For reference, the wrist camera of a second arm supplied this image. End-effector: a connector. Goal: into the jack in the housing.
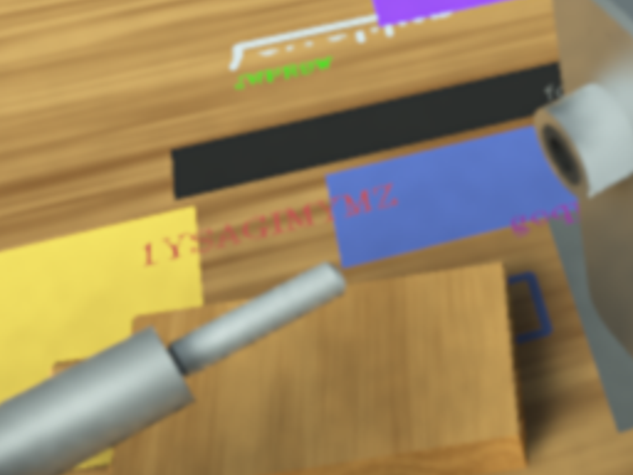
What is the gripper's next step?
It's lined up and straight, so guide it straight in.
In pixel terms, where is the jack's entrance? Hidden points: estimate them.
x=561, y=155
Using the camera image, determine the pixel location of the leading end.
x=339, y=275
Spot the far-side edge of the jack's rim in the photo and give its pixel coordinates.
x=555, y=157
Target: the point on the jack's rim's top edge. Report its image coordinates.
x=551, y=137
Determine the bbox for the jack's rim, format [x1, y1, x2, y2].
[550, 137, 572, 172]
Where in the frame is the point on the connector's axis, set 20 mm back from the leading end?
x=154, y=373
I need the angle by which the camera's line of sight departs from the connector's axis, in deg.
83°
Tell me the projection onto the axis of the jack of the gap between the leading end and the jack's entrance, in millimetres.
27.9 mm
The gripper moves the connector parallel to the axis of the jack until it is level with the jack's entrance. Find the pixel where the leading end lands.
x=562, y=156
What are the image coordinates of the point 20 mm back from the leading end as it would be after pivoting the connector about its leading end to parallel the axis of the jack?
x=154, y=374
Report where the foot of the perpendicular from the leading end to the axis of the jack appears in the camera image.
x=338, y=273
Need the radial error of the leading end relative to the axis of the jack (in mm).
0.2 mm
